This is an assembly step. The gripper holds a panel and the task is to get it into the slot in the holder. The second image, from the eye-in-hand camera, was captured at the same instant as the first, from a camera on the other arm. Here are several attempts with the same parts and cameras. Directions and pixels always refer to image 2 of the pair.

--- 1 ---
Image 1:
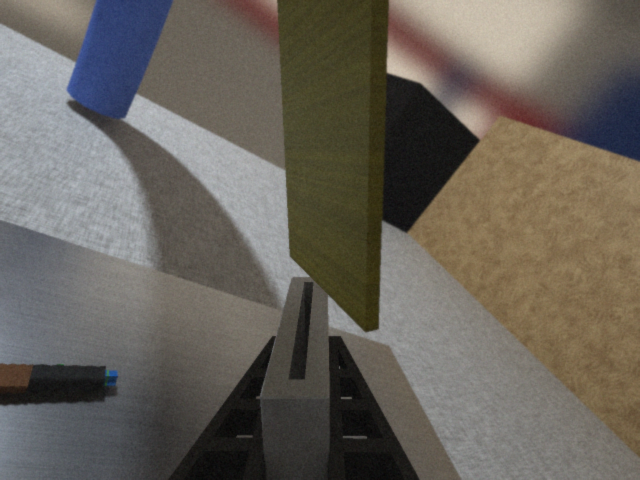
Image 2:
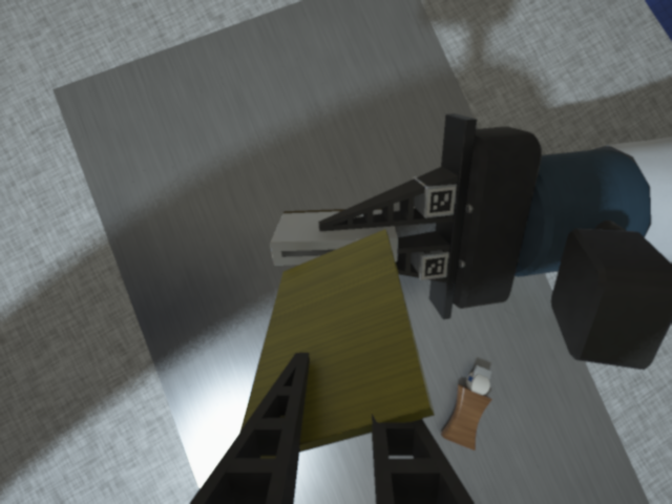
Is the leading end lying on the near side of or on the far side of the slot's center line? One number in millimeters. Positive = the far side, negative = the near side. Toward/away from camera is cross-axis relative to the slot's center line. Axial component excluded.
-5.7
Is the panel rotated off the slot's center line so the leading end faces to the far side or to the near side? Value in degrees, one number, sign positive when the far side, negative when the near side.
-0.7
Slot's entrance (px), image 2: [333, 252]
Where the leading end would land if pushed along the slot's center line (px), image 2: [334, 242]

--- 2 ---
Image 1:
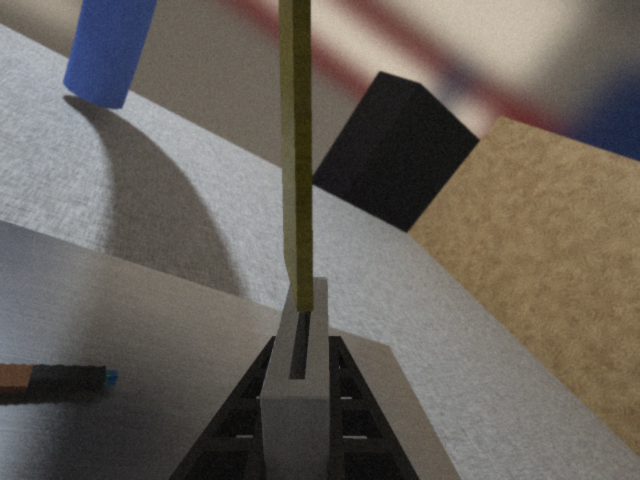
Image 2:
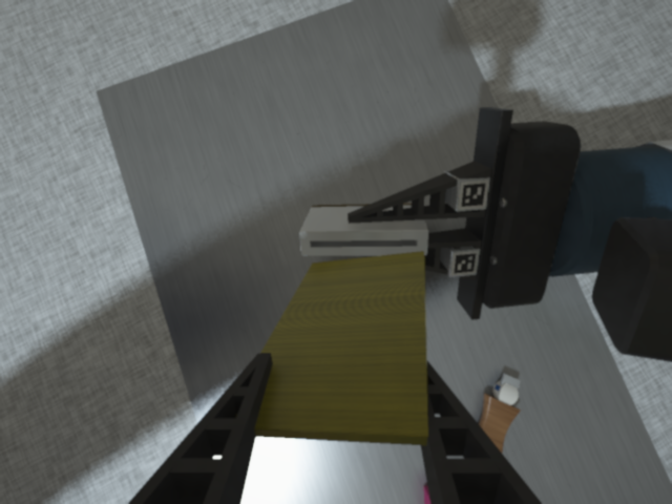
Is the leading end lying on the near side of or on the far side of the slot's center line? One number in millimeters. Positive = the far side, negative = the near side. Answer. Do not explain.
2.4
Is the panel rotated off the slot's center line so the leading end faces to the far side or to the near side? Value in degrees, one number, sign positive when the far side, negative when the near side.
-0.4
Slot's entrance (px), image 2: [362, 243]
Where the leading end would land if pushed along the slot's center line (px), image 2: [366, 247]

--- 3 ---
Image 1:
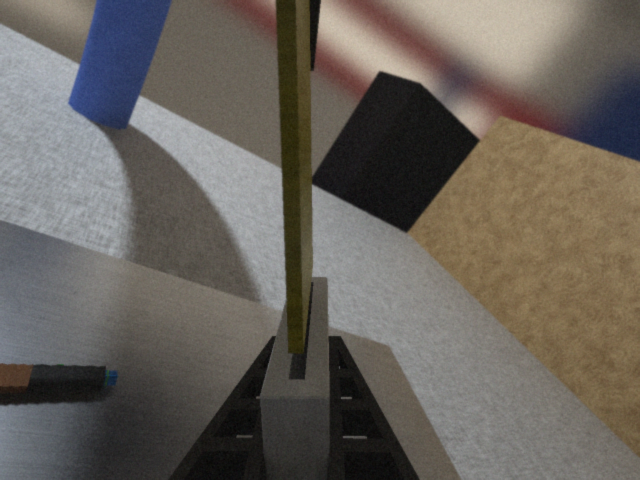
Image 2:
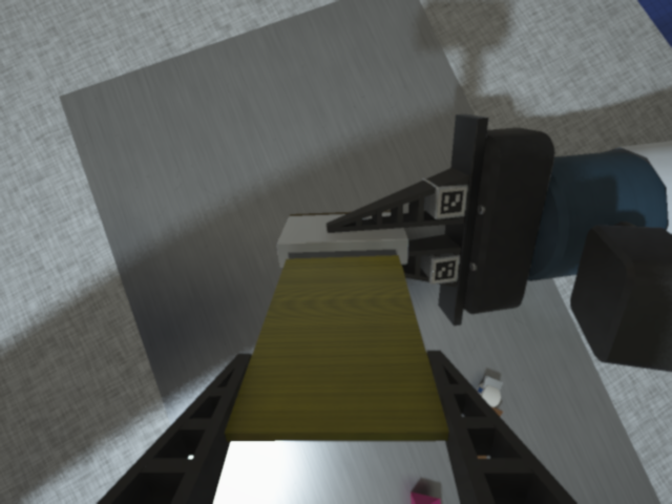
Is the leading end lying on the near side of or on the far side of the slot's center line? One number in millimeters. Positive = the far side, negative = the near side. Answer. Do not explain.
0.0
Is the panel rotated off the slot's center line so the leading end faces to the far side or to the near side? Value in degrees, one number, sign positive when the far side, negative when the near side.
0.0
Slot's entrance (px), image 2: [342, 254]
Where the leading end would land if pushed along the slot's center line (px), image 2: [342, 254]

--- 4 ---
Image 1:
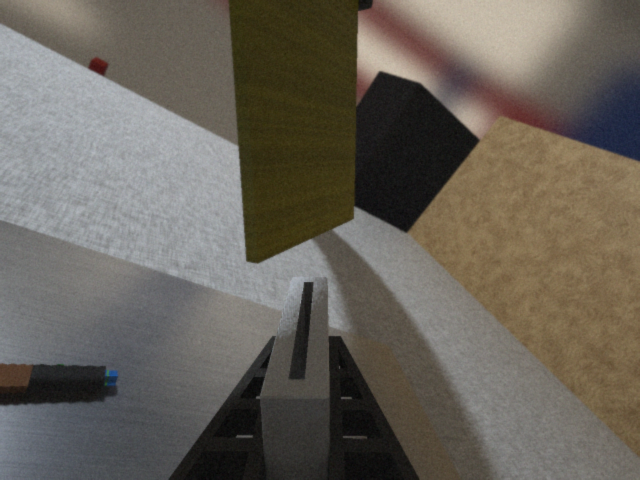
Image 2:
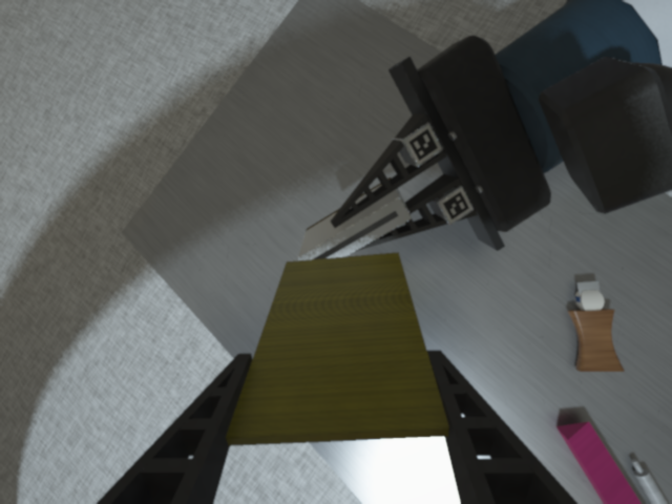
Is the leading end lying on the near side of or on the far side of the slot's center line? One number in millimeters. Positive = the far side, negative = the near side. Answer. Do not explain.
0.5
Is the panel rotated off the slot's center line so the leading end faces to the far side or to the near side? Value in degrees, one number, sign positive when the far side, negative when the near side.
0.0
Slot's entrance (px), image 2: [352, 239]
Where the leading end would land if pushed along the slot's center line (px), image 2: [342, 239]

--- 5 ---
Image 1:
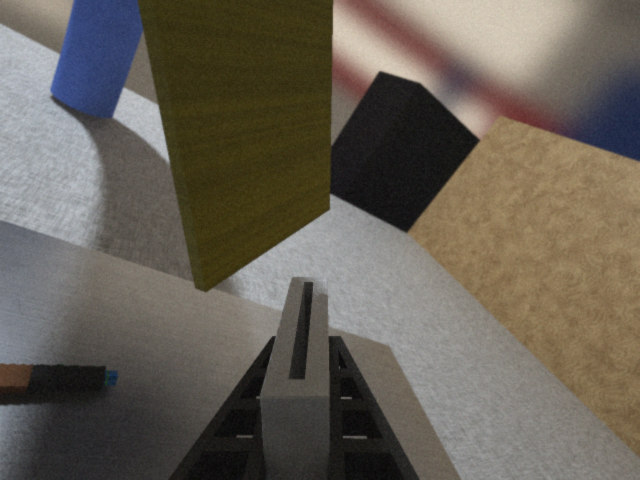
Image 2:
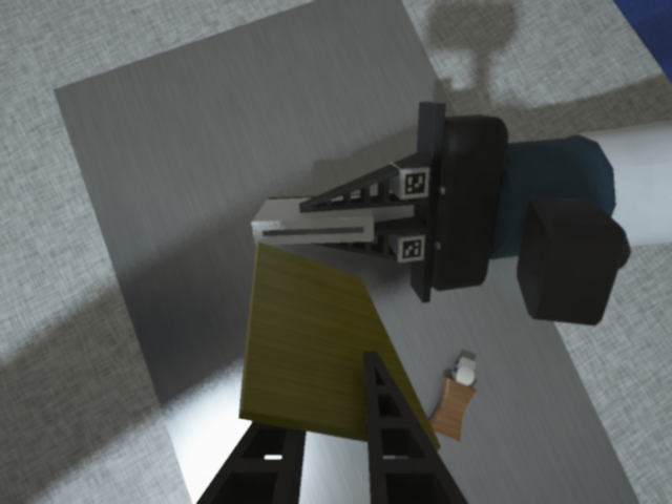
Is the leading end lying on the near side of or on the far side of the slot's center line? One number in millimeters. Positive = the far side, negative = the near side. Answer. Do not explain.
6.5
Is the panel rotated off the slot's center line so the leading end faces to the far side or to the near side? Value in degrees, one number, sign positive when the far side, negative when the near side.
3.9
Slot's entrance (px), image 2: [312, 231]
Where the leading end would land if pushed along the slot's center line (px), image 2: [315, 243]

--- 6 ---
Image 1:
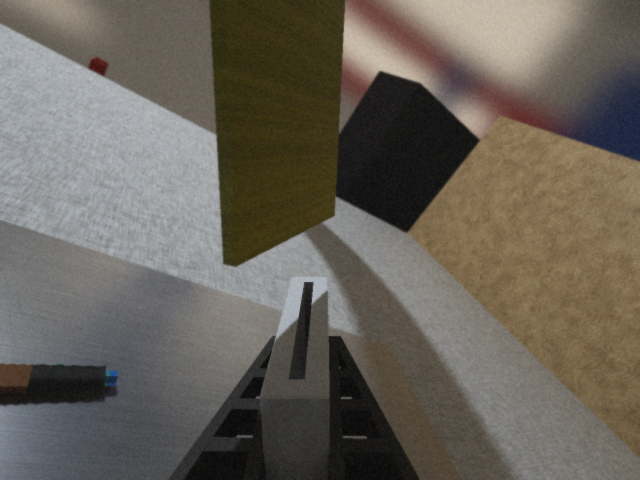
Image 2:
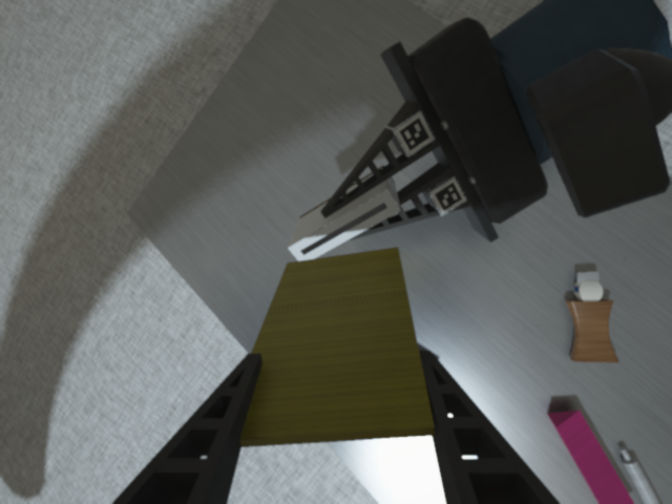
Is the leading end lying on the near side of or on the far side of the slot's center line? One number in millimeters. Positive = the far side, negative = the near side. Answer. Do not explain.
2.0
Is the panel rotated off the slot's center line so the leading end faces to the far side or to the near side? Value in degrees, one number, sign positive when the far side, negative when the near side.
3.0
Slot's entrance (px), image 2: [341, 230]
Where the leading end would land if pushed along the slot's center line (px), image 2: [344, 233]
